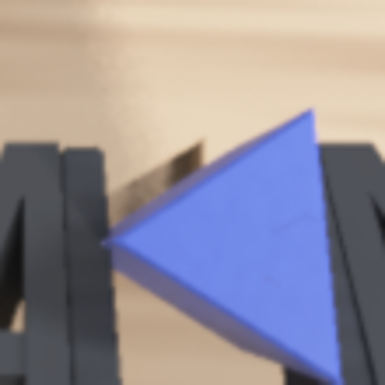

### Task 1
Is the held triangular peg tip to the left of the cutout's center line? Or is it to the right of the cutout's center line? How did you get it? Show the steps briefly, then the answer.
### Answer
Tip at [181, 248], cutout at [160, 218]
Gap along the axis ≈ 28.6 mm
Pushed straight in, it lands at [138, 230]
Its miss has a component of 23.0 px to the left
Scale that way ≈ 12.48 px/mm
Offset = 23.0 / 12.48 = 1.8 mm
=> left
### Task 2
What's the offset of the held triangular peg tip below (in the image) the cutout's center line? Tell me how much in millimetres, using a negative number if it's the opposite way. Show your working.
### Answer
Tip at [181, 248], cutout at [160, 218]
Gap along the axis ≈ 28.6 mm
Pushed straight in, it lands at [138, 230]
Its miss has a component of 12.6 px toward the bottom of the picture
Scale that way ≈ 13.95 px/mm
Offset = 12.6 / 13.95 = 0.9 mm
=> +0.9
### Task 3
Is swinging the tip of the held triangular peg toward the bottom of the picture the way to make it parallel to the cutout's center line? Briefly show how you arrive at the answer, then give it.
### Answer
Tip at [181, 248]
20 mm back along its center line: [229, 243]
If it were straight, that would be at [232, 268]
The difference has a component of 24.8 px toward the top of the picture
At about 23.62 px/mm, that's 24.8 / 23.62 = 1.0 mm
Its rear end leans asin(1.0 / 20) = 3° that way, so its tip points toward the bottom of the picture
=> no
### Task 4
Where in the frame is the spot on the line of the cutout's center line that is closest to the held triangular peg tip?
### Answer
[210, 231]
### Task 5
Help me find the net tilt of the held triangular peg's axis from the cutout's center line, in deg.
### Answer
3
